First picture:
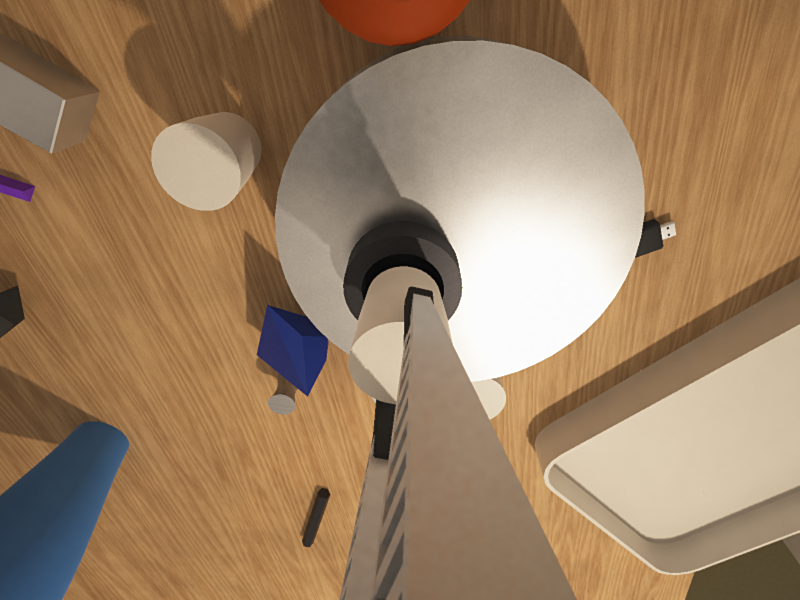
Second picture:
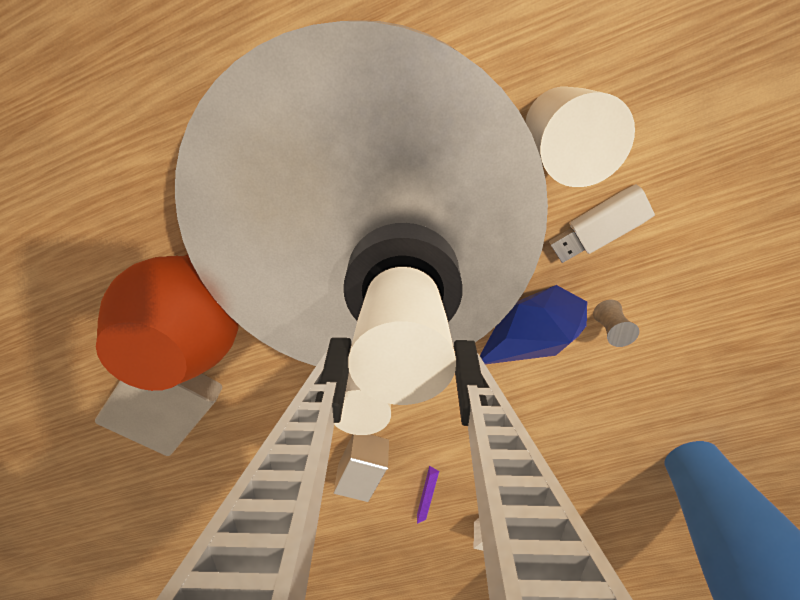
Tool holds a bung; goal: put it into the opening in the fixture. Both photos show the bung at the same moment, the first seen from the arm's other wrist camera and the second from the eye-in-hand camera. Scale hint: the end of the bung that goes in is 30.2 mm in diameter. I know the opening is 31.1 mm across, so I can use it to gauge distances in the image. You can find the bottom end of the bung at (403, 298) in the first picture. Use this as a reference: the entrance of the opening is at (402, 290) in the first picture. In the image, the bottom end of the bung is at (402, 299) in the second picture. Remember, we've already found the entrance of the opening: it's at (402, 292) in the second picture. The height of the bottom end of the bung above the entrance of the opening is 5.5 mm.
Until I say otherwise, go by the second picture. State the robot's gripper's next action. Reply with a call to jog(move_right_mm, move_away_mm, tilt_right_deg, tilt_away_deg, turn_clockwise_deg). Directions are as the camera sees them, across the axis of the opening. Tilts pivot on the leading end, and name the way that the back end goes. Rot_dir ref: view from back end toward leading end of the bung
jog(0.0, 0.4, 0, 0, 0)
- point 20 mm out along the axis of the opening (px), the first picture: (402, 321)
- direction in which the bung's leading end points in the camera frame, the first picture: [0.02, -0.53, 0.84]
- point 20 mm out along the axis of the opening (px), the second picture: (402, 322)
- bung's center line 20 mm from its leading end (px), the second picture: (402, 331)
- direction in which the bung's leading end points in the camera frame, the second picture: [0.01, -0.53, 0.85]
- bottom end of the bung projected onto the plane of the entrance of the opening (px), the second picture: (402, 291)
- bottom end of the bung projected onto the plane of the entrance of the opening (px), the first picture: (403, 291)
